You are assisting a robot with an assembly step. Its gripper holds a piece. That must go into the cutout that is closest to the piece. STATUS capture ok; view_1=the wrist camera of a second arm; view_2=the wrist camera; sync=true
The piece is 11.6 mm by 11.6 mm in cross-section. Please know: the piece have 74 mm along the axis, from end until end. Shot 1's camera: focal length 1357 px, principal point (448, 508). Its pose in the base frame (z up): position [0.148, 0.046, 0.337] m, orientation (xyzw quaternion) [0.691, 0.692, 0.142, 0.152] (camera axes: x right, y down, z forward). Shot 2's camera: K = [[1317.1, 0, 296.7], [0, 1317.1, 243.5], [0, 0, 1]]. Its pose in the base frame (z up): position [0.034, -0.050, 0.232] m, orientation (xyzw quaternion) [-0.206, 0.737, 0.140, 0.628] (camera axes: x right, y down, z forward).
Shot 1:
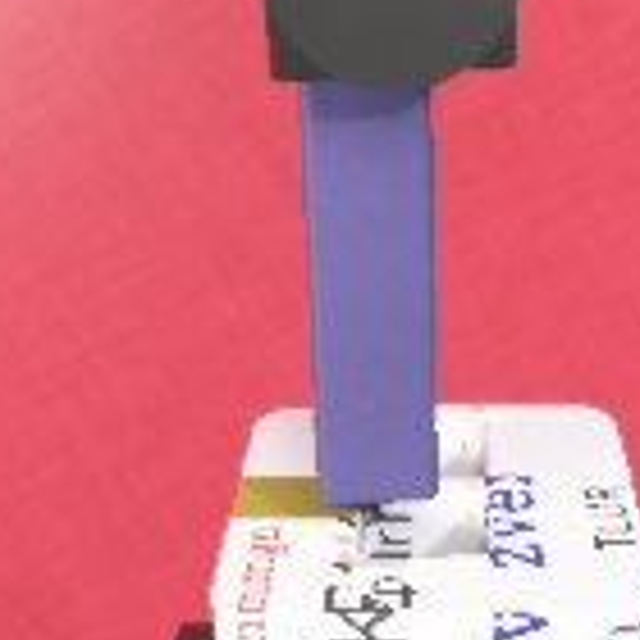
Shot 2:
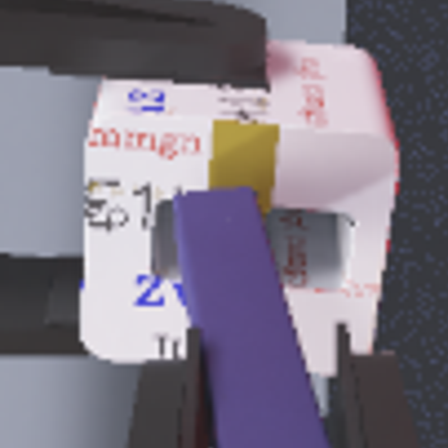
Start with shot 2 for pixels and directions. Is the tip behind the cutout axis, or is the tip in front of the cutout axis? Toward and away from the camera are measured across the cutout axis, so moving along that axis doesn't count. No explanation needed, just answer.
In front
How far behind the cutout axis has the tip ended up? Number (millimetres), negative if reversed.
-5
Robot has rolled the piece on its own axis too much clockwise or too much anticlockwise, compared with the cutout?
anticlockwise
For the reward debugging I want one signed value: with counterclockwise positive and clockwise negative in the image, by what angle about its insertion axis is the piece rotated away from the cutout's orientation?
7°
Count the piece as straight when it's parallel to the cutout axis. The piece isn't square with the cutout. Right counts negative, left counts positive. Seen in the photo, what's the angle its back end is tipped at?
-7°
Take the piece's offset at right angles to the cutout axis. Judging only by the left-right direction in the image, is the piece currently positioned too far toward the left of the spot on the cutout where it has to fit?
No
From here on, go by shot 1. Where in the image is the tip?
(375, 484)
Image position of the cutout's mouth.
(425, 522)
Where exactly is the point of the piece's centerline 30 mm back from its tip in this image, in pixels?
(365, 183)
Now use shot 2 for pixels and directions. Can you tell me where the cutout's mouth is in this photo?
(197, 242)
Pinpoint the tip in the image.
(215, 224)
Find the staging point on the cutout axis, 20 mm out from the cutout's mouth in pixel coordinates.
(193, 313)
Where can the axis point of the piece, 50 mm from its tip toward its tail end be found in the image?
(263, 430)
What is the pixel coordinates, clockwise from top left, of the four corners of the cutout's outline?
(155, 199), (246, 206), (238, 284), (150, 278)
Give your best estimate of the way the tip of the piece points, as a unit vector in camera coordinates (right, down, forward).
[-0.16, -0.47, 0.87]
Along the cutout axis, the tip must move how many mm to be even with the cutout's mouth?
3 mm
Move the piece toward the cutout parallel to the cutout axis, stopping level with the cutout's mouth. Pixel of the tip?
(215, 214)
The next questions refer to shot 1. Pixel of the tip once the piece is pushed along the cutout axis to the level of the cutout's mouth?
(376, 511)
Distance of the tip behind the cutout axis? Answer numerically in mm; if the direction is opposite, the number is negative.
2
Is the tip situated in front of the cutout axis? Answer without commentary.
No
